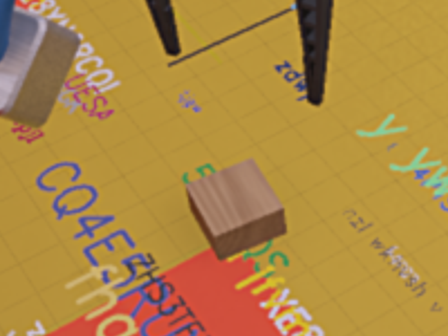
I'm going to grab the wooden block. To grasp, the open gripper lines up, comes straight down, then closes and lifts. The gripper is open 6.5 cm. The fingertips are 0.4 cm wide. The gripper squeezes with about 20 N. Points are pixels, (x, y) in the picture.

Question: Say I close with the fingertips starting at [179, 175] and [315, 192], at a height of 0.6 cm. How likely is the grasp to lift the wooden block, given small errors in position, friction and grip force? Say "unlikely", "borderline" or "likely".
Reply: unlikely
